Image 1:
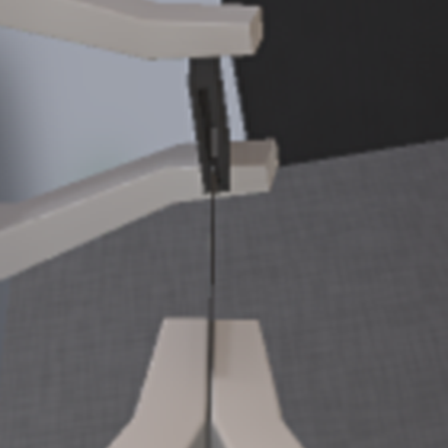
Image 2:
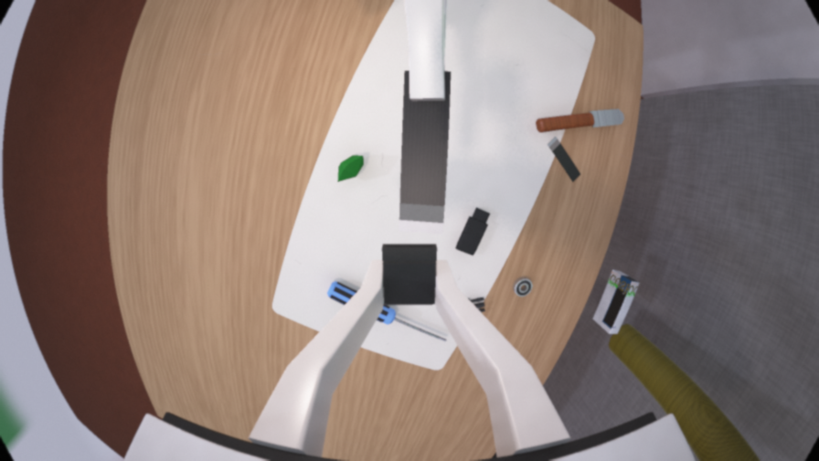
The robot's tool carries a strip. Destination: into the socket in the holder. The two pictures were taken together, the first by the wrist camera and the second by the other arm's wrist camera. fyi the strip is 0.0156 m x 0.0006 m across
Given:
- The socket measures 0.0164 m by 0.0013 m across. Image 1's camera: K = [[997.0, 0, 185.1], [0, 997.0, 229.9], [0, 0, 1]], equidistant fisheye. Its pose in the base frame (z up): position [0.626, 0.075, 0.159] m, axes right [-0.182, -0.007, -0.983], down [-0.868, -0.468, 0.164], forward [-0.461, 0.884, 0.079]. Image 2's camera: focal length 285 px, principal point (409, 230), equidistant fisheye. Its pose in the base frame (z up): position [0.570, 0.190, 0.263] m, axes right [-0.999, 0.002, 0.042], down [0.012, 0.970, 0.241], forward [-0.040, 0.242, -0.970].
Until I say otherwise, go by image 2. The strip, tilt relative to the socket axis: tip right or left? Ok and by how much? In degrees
left, 2°
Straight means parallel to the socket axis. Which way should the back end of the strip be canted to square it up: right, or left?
It should be canted left.
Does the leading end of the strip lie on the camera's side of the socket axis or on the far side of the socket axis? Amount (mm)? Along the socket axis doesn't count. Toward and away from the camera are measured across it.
far side, 0.3 mm
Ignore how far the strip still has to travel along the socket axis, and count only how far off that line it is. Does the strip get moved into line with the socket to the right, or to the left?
left
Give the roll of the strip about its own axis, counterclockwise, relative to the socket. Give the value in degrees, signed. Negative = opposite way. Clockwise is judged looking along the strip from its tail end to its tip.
-9
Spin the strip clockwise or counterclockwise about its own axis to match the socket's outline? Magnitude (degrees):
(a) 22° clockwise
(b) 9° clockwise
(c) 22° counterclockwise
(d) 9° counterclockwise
d
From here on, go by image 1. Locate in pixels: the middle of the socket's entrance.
(209, 137)
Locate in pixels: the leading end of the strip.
(213, 173)
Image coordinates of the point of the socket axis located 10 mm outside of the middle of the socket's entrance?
(208, 164)
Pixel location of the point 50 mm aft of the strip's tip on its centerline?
(209, 378)
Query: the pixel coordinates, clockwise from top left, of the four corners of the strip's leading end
(212, 128), (216, 128), (214, 217), (210, 217)
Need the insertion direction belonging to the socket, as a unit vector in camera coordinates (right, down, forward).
[0.04, -0.47, 0.88]
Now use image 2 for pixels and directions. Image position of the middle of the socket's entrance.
(409, 245)
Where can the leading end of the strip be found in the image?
(420, 232)
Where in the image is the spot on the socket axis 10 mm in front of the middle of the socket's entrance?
(409, 218)
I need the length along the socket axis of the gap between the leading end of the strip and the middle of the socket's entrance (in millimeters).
4.9 mm
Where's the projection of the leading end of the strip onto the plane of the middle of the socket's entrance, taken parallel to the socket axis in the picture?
(420, 245)
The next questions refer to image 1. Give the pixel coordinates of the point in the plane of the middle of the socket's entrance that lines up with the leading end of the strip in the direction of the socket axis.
(214, 160)
